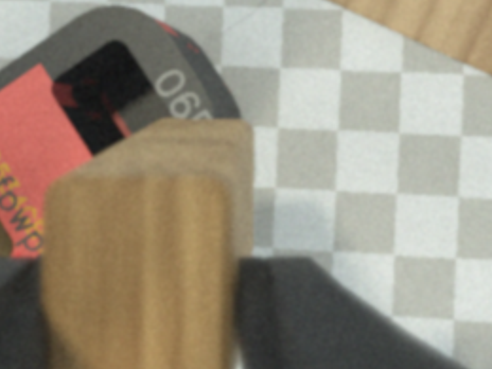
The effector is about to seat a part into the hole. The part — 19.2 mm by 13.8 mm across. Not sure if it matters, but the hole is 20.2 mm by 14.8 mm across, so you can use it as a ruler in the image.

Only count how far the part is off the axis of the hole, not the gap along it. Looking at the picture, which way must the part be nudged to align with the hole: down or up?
Up
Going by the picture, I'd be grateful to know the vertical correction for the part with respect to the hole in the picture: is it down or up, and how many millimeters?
Up, 11.6 mm
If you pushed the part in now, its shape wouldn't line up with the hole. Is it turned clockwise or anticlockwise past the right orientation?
It's turned clockwise past it.
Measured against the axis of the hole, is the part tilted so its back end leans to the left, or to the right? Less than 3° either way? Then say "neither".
right
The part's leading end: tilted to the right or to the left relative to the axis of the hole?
left
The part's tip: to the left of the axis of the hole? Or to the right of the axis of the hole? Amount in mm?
19.3 mm right
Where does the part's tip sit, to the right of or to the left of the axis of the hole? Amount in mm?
19.3 mm right
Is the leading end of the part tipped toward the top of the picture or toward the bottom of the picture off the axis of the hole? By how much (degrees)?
4° up
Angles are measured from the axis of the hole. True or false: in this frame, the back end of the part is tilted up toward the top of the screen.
False
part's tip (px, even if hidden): (202, 190)
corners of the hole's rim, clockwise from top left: (45, 84), (119, 33), (187, 137), (112, 188)
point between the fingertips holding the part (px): (150, 293)
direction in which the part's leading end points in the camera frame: [0.06, -0.04, 1.00]
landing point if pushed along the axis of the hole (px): (234, 182)
